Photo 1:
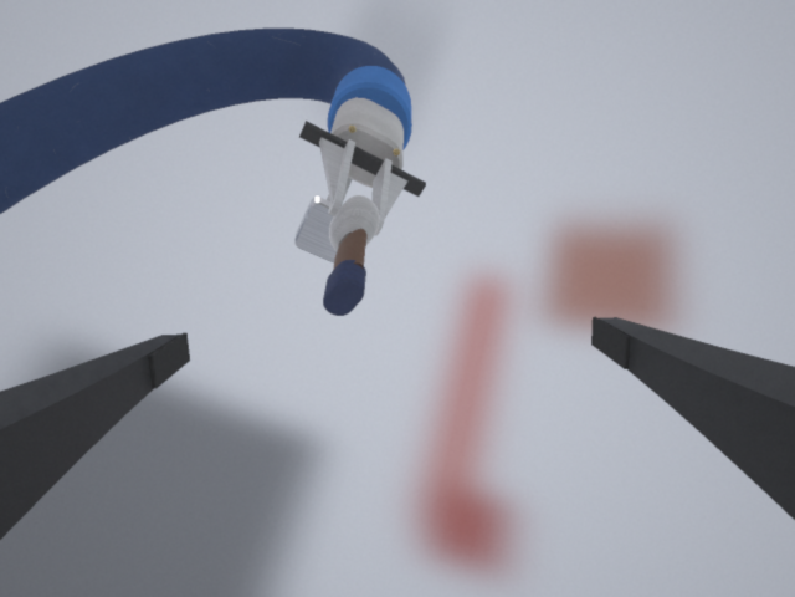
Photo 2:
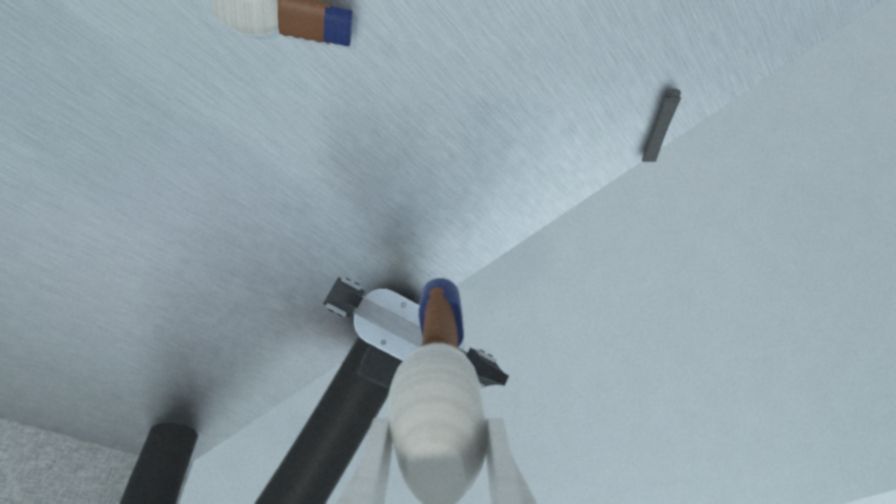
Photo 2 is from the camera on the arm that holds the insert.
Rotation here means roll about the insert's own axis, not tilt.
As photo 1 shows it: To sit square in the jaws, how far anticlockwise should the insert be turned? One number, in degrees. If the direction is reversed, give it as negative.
8.6
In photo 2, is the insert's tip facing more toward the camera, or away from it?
Away
